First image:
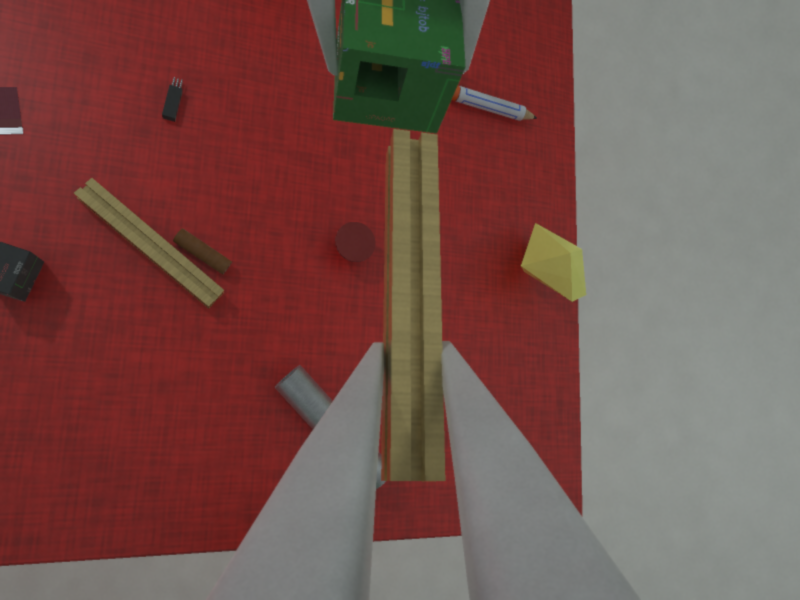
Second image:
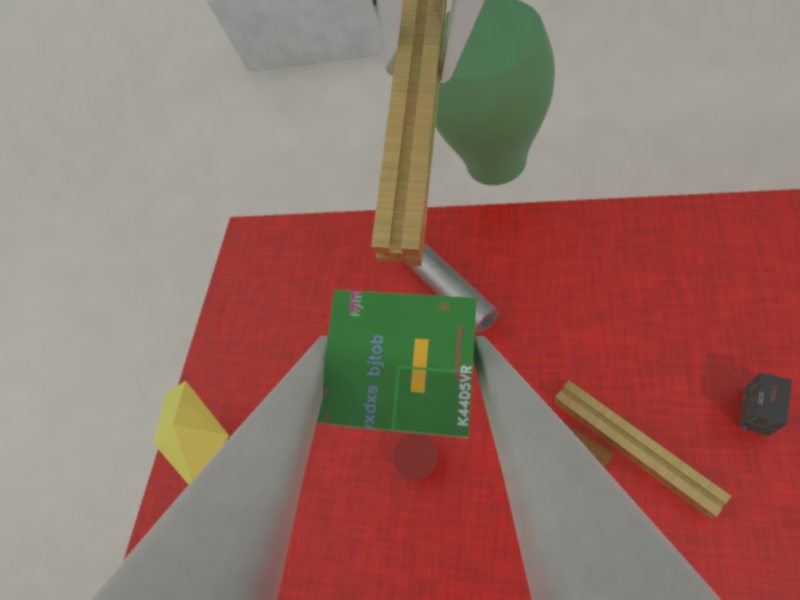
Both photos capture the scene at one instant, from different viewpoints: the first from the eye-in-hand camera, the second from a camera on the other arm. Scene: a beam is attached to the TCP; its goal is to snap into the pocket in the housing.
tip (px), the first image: (410, 145)
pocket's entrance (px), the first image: (380, 82)
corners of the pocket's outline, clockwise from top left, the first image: (360, 60), (408, 68), (398, 101), (353, 95)
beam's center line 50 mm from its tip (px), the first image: (411, 279)
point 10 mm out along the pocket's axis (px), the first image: (380, 105)
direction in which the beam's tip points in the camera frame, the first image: [0.00, -0.95, 0.33]
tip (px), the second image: (397, 256)
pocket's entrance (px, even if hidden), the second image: (429, 305)
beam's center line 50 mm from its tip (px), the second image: (412, 124)
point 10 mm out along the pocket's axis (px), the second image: (431, 274)
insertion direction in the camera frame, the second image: [-0.09, 0.96, -0.25]
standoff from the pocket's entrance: 18 mm
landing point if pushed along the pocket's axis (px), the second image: (392, 310)
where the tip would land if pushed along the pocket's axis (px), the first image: (410, 103)
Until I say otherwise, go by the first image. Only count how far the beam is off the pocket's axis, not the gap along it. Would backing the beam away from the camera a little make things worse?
Yes
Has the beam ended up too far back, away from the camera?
Yes
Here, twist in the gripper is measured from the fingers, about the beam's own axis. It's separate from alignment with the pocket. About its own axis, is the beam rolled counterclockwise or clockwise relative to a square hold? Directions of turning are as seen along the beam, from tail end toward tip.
clockwise
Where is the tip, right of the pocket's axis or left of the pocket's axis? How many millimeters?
right, 10 mm
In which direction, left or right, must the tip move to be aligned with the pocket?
left
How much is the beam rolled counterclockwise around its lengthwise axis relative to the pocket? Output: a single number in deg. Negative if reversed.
+1
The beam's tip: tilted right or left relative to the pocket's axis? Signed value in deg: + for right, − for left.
+1
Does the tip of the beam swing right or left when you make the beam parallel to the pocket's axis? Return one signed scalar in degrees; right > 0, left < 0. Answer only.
-1
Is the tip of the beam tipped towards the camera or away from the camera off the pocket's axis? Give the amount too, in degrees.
towards, 1°
